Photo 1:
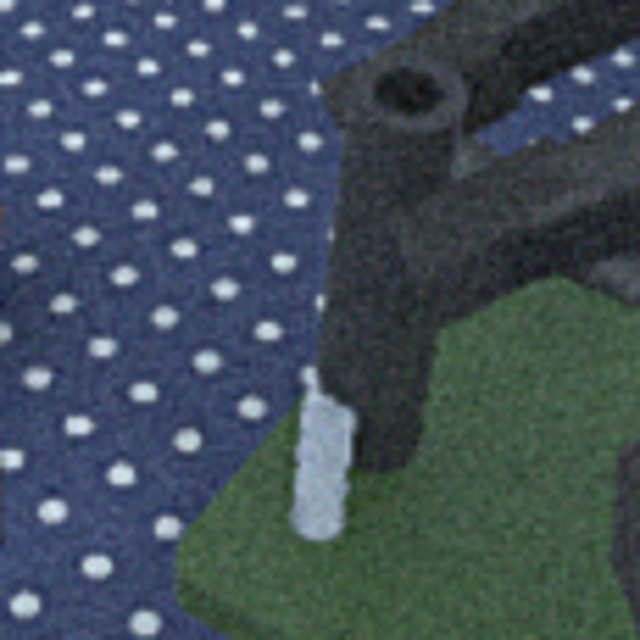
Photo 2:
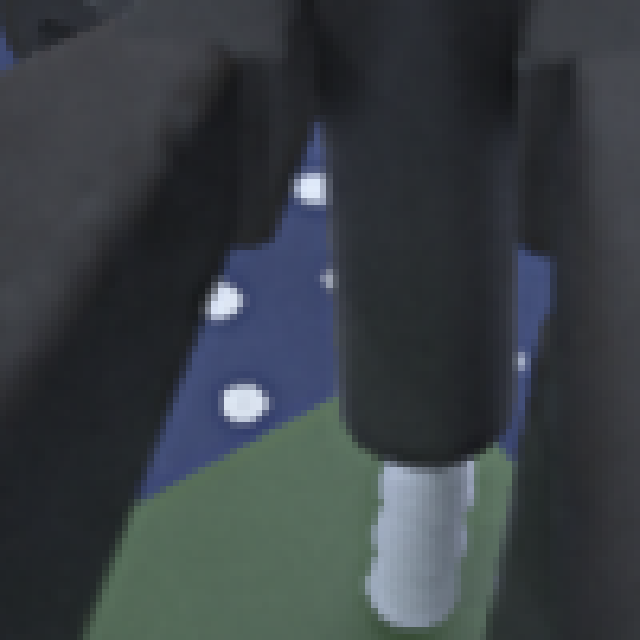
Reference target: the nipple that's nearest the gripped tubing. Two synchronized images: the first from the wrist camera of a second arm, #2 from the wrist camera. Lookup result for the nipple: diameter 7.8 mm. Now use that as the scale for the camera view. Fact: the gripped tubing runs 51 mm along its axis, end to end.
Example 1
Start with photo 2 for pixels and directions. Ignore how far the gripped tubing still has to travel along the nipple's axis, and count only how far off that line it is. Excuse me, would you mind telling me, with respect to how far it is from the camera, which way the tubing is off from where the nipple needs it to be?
Too near the camera
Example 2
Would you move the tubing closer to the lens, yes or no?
No
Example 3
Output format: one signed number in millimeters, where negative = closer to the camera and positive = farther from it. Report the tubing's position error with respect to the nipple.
-4
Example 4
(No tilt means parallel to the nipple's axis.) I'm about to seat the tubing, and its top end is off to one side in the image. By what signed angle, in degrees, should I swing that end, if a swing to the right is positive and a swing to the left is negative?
6°
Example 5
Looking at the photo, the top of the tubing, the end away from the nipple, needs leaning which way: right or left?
right
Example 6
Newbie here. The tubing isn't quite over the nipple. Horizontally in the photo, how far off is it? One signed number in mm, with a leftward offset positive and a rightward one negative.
+1 mm
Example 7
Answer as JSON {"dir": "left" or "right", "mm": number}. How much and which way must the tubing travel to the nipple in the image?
{"dir": "right", "mm": 1}
